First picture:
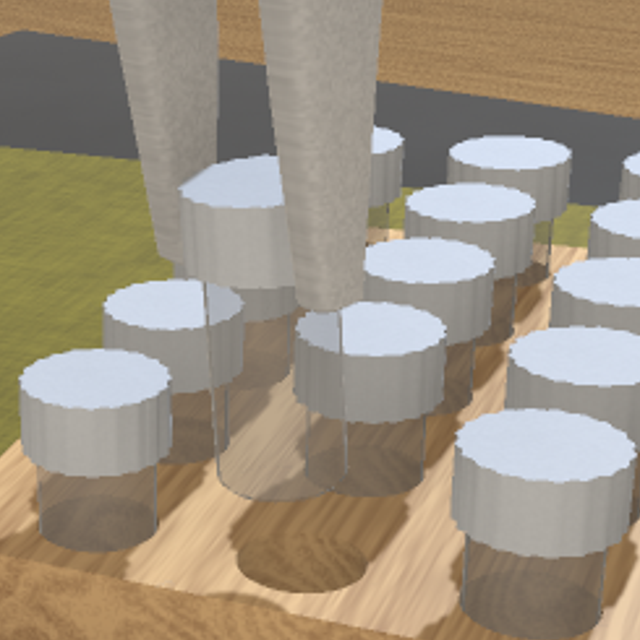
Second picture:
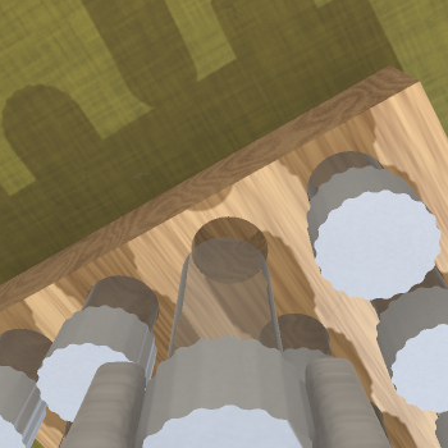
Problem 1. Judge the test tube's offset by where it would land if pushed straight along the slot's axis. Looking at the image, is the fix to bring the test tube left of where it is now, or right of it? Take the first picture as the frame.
The fix is to bring it right.
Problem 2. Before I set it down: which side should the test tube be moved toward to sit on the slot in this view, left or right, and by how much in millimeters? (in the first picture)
Right, 3.0 millimeters
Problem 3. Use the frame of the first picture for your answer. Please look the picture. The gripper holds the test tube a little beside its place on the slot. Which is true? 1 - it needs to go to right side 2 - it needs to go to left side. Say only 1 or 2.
1
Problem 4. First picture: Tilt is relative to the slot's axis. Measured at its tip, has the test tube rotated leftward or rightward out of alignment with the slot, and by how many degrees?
Rightward, 4.2°
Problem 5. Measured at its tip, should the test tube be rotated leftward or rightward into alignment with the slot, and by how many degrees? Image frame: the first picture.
Leftward, 4.2°
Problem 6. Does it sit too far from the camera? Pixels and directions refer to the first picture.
No.
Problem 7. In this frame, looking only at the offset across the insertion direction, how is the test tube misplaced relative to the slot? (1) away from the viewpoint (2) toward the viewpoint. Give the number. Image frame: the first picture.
2
